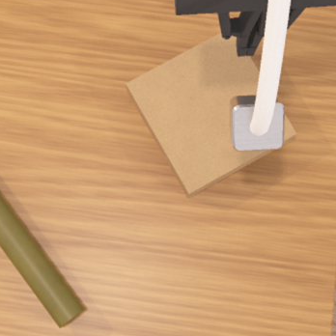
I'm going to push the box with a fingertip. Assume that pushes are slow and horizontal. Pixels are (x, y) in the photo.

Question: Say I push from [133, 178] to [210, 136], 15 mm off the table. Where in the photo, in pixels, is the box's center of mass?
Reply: [209, 112]

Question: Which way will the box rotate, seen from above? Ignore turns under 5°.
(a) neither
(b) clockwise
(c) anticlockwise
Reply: c
